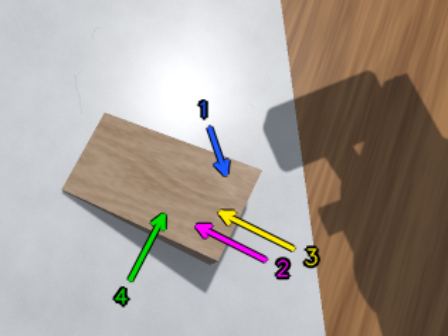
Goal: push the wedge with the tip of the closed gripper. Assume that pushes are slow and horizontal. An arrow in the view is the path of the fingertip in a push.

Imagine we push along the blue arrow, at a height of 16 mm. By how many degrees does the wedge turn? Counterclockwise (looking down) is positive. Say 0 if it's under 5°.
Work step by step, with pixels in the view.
The push goes from (209, 128) to (225, 173).
In the view, it goes mostly down.
The center of mass is at (176, 193).
The push's line passes right of the center of mass.
Pushing down, right of the center of mass, turns it clockwise.
Answer: -20
